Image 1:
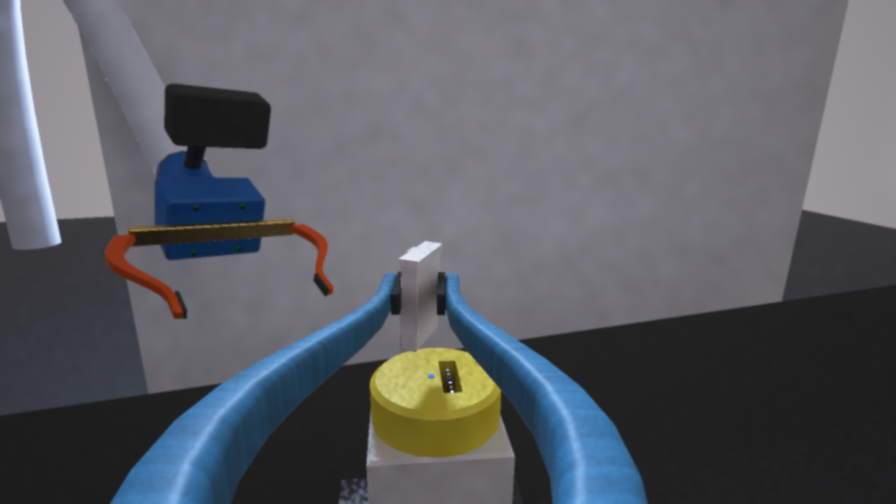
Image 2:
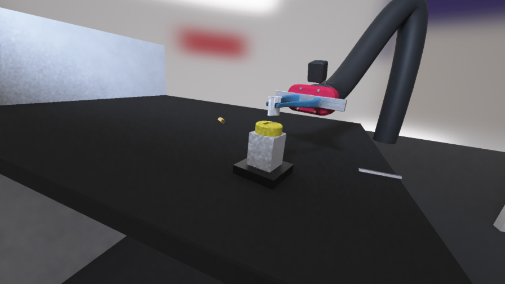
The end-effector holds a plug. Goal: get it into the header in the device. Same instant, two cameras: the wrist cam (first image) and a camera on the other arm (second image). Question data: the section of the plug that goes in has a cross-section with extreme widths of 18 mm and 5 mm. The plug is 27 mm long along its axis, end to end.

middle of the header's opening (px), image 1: (449, 375)
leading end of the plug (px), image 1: (419, 337)
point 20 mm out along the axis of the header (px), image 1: (450, 315)
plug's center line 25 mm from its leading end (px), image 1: (421, 256)
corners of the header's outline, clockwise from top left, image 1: (437, 361), (455, 360), (463, 392), (443, 393)
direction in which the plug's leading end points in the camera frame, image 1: [-0.04, 0.96, 0.29]
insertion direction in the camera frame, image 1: [-0.01, 0.96, 0.30]
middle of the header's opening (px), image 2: (266, 123)
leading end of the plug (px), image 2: (273, 115)
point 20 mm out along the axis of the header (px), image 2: (268, 109)
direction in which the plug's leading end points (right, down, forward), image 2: [-0.06, 0.95, 0.30]
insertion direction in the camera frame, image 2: [-0.09, 0.95, 0.31]
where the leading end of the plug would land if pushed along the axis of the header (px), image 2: (272, 124)
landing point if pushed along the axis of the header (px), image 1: (419, 377)
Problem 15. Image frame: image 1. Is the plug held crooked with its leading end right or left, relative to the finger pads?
left
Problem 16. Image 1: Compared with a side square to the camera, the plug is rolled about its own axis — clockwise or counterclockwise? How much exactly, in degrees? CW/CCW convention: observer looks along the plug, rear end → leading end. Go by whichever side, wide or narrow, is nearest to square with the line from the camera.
clockwise, 20 deg
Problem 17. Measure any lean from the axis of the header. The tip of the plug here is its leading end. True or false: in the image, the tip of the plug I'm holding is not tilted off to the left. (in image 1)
False
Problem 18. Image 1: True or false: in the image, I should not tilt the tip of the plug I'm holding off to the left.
True
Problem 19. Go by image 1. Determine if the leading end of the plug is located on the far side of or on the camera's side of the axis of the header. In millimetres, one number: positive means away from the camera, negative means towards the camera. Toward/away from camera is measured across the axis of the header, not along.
-1
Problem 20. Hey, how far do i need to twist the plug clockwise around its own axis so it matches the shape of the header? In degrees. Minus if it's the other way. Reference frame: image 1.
-24
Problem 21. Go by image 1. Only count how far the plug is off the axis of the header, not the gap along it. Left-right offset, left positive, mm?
9 mm
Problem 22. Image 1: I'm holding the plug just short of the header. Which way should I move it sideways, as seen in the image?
Right.
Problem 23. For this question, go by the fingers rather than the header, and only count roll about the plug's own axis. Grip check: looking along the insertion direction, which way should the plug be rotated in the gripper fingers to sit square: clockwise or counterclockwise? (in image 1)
Counterclockwise
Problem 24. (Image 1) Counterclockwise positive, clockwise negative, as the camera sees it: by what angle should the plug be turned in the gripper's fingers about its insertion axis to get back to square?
18°
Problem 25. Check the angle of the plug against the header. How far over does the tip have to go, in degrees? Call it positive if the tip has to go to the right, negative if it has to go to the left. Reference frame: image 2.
-2°
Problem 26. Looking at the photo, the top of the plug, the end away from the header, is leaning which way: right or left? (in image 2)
left
